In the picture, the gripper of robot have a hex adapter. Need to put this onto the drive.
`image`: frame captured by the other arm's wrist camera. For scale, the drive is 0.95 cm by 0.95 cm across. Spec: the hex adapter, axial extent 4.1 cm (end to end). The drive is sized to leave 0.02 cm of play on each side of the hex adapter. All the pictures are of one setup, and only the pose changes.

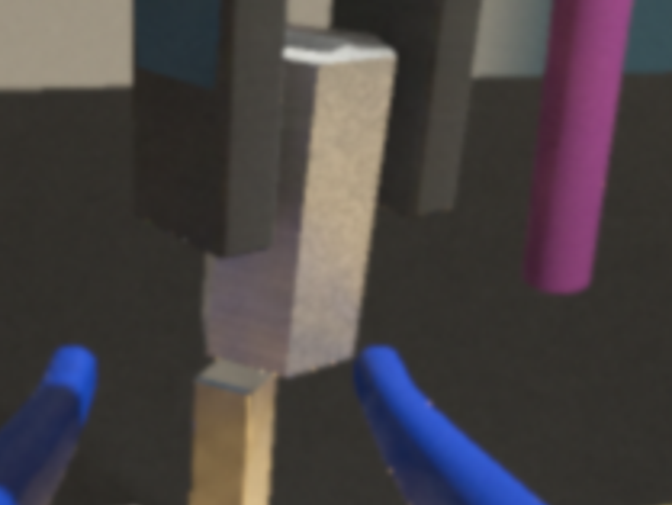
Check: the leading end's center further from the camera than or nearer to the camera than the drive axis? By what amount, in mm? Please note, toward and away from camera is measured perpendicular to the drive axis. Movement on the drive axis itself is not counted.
Nearer, 2.4 mm

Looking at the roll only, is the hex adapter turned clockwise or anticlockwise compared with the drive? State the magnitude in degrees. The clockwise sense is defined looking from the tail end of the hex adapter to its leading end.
Anticlockwise, 1°
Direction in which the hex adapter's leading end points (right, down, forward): [-0.05, 0.86, 0.50]

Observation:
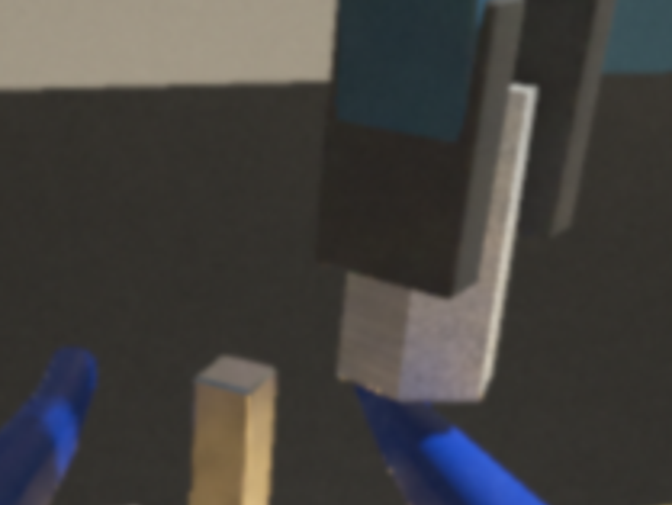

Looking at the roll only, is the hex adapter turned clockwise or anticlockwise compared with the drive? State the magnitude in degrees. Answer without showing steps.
Clockwise, 26°
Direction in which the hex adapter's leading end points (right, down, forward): [-0.06, 0.94, 0.34]

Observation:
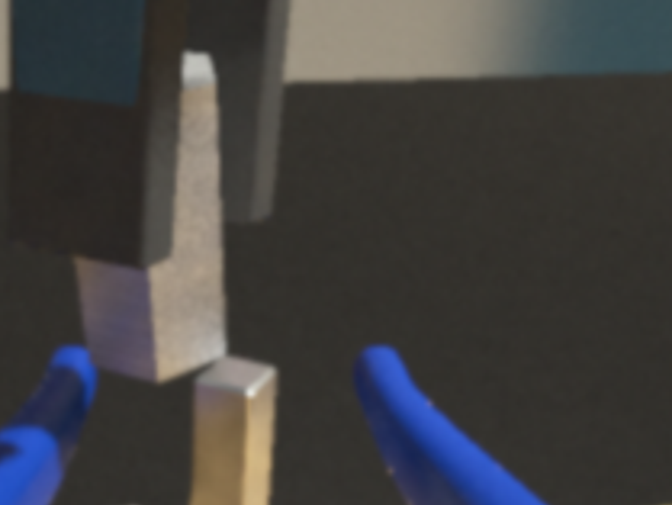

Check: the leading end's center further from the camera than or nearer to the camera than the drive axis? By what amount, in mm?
Further, 6.1 mm

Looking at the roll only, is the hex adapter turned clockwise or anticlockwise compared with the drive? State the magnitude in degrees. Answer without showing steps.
Anticlockwise, 1°
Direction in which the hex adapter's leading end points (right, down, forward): [0.04, 0.82, 0.57]

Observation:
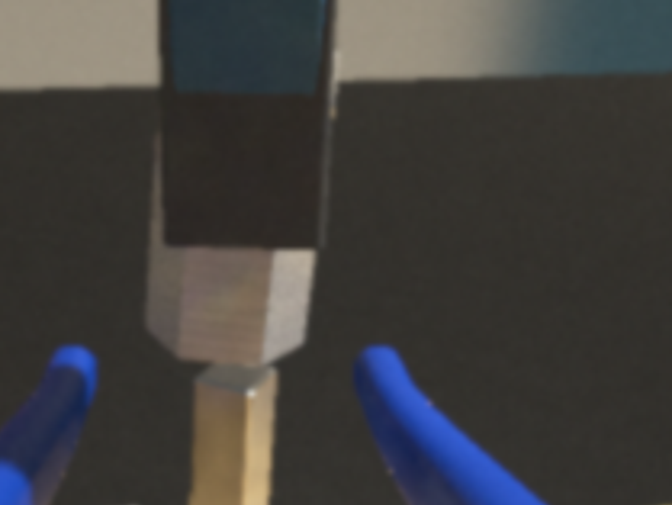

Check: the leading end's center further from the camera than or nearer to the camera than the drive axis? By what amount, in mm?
Further, 0.8 mm

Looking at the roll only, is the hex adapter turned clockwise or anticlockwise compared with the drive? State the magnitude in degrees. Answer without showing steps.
Anticlockwise, 23°
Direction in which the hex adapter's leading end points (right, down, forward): [-0.08, 0.91, 0.42]

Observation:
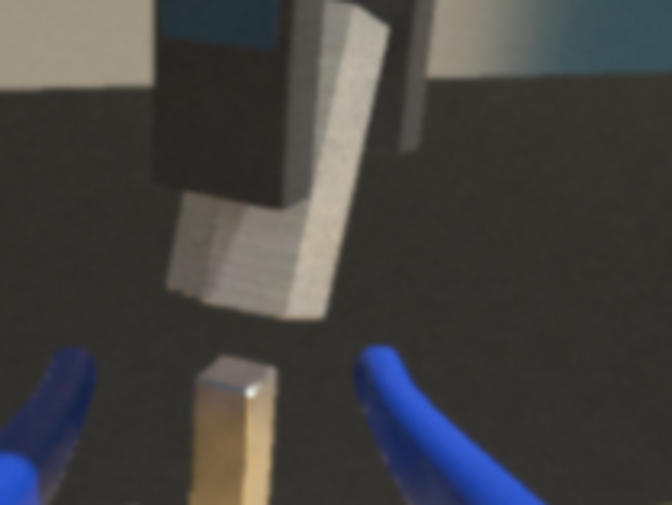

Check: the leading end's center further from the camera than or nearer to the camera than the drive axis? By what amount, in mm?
Further, 1.2 mm

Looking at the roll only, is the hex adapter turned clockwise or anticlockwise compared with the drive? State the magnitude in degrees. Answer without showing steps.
Anticlockwise, 22°
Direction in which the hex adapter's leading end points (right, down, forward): [-0.20, 0.96, 0.18]

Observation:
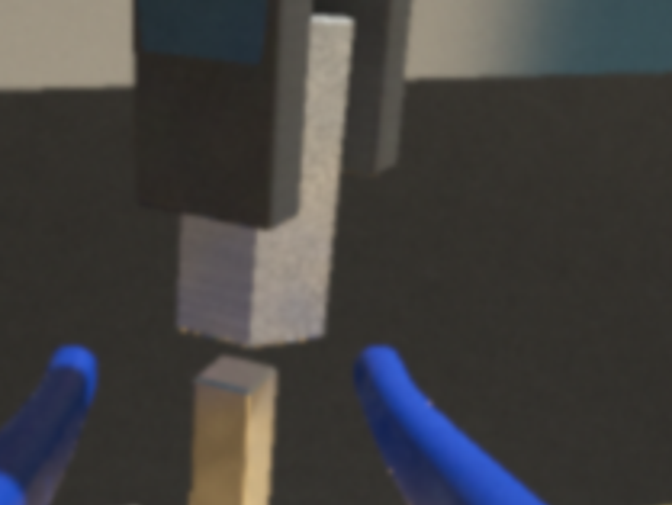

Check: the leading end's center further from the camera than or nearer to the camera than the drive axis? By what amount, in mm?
Nearer, 0.8 mm

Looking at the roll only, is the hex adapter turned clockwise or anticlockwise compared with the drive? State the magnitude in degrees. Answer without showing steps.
Clockwise, 6°
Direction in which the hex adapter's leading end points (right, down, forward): [-0.05, 0.92, 0.39]

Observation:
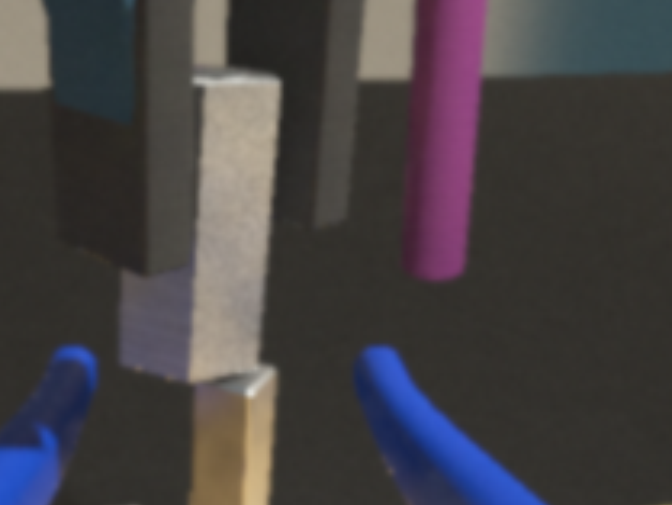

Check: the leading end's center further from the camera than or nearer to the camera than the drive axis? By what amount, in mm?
Further, 4.3 mm

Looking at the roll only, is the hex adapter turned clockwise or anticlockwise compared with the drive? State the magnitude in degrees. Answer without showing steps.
0°
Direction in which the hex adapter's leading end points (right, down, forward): [-0.06, 0.91, 0.40]

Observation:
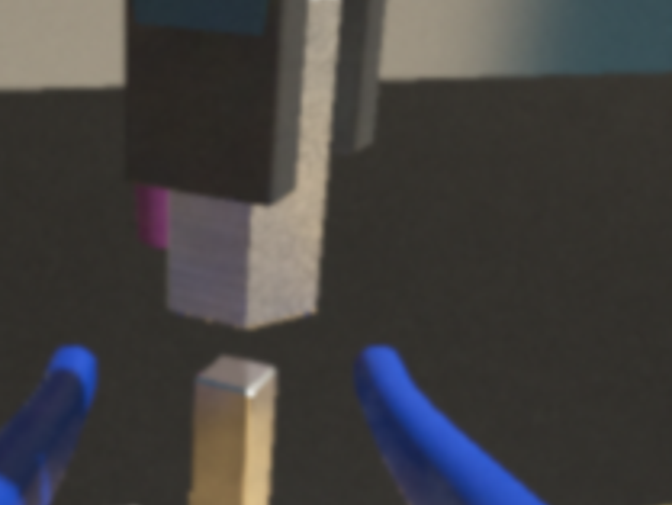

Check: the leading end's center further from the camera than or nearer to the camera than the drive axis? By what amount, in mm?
0.0 mm

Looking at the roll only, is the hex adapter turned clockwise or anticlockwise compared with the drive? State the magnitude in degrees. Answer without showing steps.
0°
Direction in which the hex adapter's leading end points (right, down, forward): [-0.03, 0.89, 0.45]
